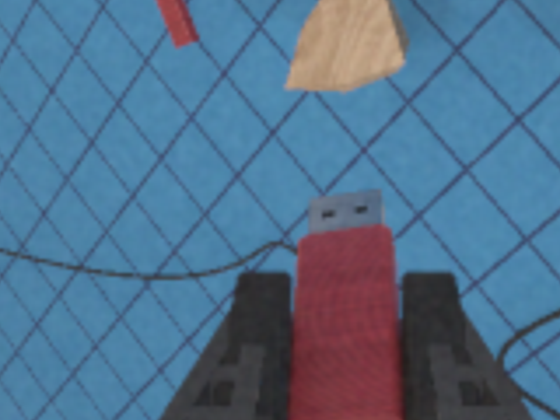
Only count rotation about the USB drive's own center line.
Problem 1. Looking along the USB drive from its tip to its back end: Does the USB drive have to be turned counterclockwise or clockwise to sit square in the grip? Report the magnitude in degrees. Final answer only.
counterclockwise, 10°

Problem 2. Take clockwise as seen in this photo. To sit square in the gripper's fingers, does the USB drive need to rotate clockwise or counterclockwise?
clockwise

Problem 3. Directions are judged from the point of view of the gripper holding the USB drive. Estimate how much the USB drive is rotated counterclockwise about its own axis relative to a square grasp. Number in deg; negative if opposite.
10
